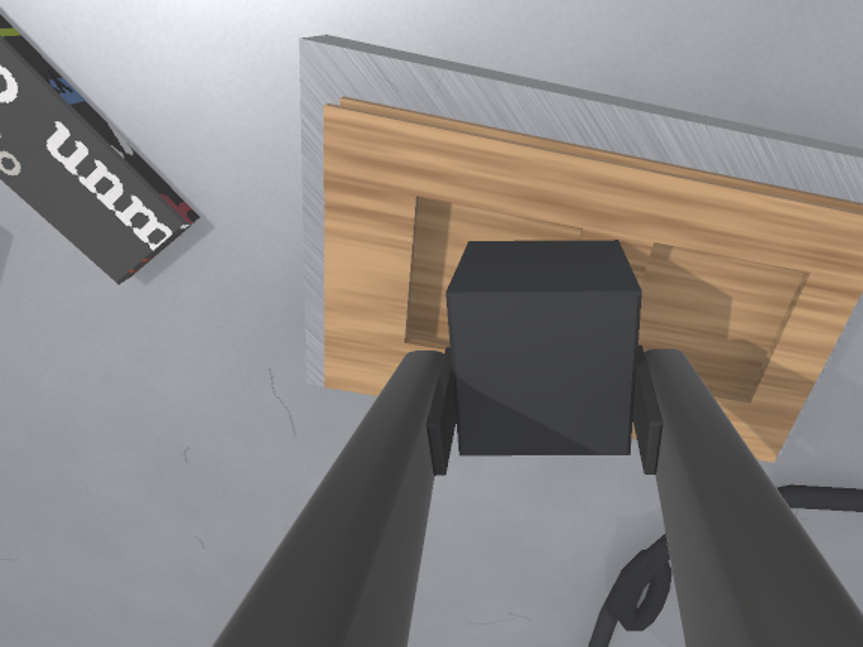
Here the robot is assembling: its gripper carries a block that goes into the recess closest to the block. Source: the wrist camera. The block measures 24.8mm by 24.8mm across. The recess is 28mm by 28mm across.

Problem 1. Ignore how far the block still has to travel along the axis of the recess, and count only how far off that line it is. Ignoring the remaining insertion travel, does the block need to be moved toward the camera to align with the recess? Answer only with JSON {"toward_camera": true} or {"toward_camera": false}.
{"toward_camera": true}
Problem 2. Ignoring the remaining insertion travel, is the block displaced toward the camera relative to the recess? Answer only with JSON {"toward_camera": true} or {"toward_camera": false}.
{"toward_camera": false}
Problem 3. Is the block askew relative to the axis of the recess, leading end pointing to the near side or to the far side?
Far side
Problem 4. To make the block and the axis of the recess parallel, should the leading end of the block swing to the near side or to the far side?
Near side
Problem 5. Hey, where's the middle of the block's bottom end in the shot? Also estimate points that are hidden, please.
(543,309)
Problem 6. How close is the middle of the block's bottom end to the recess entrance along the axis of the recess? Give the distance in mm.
2.8 mm
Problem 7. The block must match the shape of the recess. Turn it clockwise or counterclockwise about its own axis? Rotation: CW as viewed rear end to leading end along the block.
Clockwise
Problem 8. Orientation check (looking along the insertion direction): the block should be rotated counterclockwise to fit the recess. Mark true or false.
False
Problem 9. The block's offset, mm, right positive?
10.1 mm
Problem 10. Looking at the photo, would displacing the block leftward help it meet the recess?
Yes
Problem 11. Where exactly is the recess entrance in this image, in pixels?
(488,288)
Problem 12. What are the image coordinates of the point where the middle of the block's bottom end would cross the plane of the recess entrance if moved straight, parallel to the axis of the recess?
(544,303)
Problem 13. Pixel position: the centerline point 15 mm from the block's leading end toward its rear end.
(544,344)
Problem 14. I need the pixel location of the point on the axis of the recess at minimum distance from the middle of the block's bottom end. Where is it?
(487,295)
